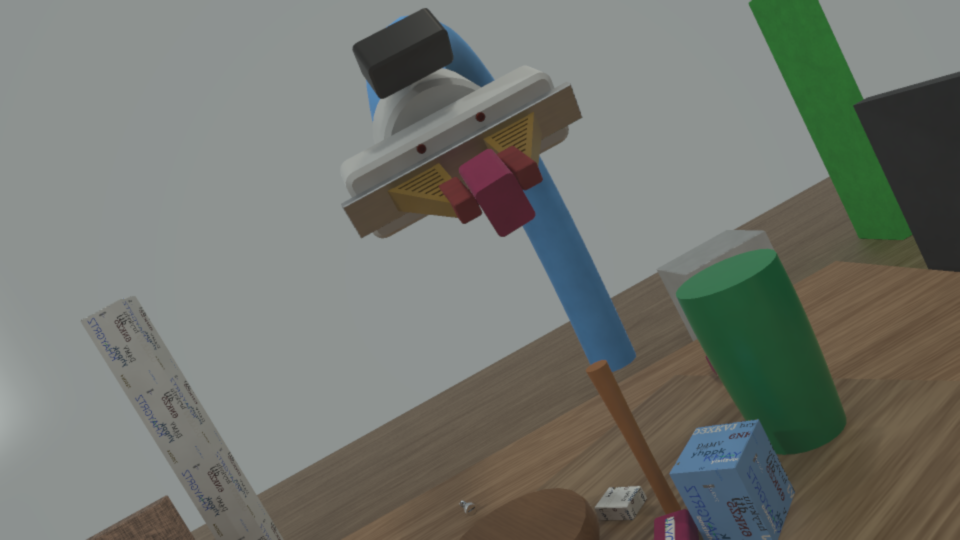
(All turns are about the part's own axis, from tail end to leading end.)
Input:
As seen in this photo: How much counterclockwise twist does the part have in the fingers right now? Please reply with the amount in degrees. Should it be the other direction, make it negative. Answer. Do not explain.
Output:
6.0

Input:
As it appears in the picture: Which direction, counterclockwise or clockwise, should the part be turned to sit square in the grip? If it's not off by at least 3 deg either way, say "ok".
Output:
Clockwise

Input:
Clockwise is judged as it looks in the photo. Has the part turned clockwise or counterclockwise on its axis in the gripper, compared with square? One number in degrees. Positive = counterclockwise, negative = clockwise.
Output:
6.0

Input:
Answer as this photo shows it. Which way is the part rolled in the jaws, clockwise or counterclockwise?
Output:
Counterclockwise
